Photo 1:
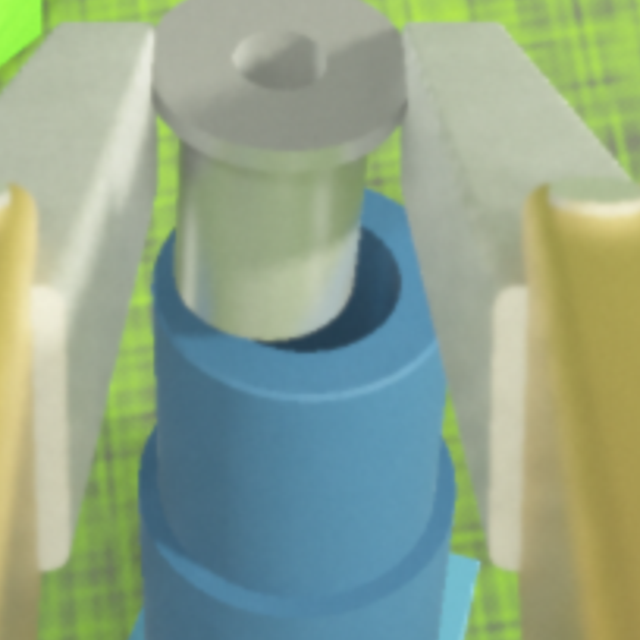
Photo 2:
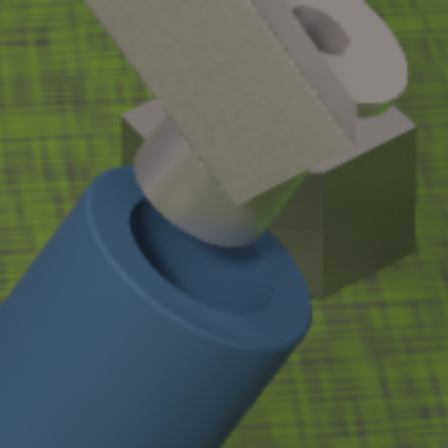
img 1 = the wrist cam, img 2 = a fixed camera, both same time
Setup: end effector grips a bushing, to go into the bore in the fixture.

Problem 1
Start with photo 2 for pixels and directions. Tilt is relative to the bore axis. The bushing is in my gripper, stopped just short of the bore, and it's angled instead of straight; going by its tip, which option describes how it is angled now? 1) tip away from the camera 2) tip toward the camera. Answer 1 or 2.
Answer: 1

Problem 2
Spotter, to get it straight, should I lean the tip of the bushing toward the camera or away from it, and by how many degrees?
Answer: Toward the camera, 3°

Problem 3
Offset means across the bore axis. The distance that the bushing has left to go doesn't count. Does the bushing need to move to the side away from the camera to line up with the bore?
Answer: No

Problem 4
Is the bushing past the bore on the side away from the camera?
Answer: Yes

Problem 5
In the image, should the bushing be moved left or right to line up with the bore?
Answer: Right

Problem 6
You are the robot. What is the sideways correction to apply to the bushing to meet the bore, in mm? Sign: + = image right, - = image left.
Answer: +3.9 mm
